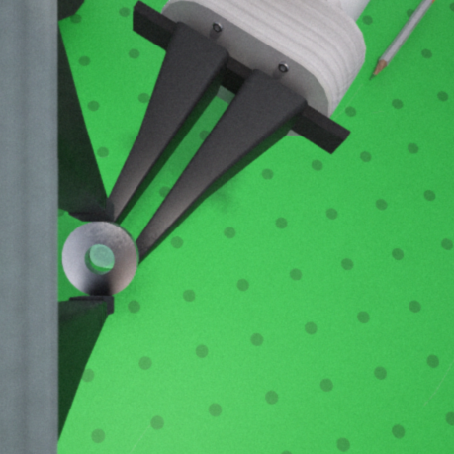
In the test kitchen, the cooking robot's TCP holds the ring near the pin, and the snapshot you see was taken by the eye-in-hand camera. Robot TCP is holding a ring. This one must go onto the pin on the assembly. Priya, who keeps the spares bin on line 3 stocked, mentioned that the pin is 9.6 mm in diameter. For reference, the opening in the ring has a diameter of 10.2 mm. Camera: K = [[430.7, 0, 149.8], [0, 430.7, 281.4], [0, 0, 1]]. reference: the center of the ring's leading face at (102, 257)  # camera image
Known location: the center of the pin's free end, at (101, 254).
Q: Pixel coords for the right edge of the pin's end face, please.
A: (108, 254)
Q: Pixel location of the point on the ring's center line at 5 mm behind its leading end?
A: (100, 259)
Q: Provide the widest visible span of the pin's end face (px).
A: 15 px
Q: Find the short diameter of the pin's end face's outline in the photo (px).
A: 14 px
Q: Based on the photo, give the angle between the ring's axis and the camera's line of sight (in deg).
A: 14°
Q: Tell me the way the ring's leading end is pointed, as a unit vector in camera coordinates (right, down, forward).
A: [0.08, -0.20, 0.98]
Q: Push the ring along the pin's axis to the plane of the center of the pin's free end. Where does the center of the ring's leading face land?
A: (108, 258)
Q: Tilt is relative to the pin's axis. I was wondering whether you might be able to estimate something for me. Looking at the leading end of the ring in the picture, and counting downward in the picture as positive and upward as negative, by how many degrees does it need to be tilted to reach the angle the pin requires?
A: +11°
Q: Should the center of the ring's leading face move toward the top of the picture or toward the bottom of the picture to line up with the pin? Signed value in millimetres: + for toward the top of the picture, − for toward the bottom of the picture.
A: +1.9
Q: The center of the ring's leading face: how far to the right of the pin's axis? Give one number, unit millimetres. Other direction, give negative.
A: +3.0
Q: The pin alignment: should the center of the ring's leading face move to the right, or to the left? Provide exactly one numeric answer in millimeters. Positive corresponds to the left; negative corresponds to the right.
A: +3.0
